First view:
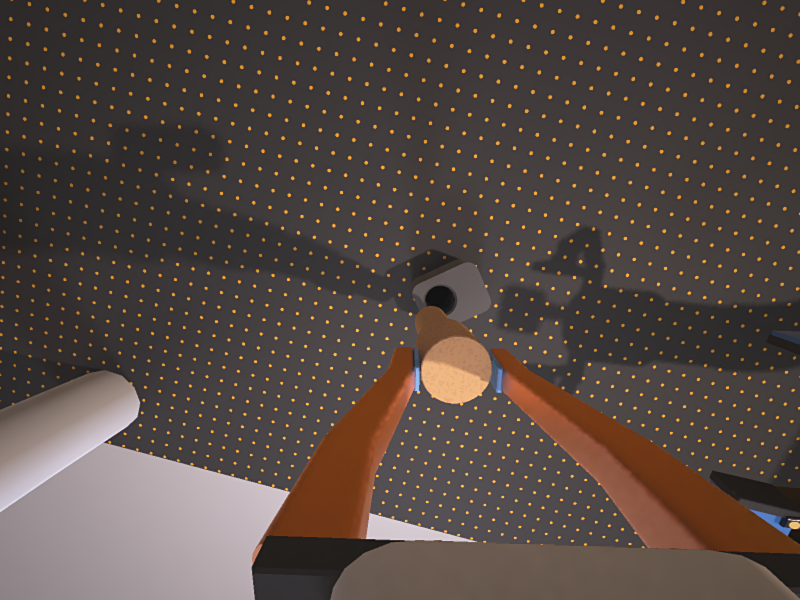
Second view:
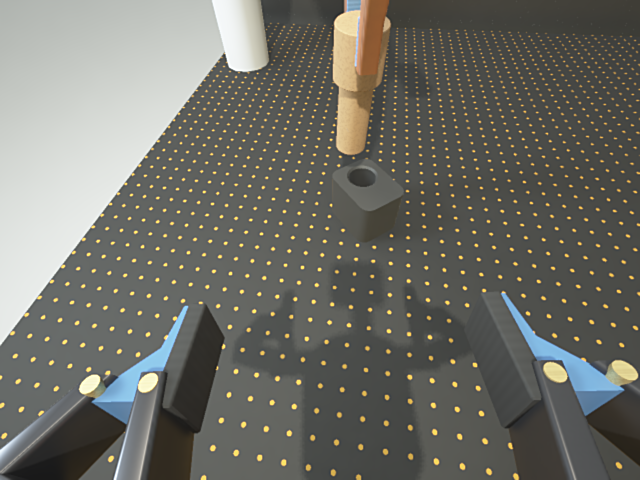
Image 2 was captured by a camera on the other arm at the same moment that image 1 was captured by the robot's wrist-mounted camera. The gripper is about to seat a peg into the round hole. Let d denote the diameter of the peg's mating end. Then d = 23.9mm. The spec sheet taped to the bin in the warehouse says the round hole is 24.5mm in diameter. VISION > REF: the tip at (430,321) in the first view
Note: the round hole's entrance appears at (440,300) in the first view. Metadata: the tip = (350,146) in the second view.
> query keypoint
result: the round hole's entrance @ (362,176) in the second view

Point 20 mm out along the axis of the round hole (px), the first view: (442,305)
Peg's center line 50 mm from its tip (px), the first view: (441,342)
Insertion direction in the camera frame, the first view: [0.03, -0.19, 0.98]
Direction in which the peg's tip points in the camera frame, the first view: [-0.03, -0.18, 0.98]
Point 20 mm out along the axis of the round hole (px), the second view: (364,157)
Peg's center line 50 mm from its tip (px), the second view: (356,89)
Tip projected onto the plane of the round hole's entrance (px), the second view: (348,170)
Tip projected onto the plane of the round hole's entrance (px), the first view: (428,313)
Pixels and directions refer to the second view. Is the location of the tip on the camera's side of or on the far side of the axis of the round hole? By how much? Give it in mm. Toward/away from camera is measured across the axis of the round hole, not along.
Far side, 7 mm
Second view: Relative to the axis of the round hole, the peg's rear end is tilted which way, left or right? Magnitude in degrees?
Right, 1°
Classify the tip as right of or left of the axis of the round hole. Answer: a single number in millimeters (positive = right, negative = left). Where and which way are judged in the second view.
-13
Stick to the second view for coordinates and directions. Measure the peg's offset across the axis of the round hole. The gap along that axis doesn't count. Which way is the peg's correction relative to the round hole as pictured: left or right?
Right
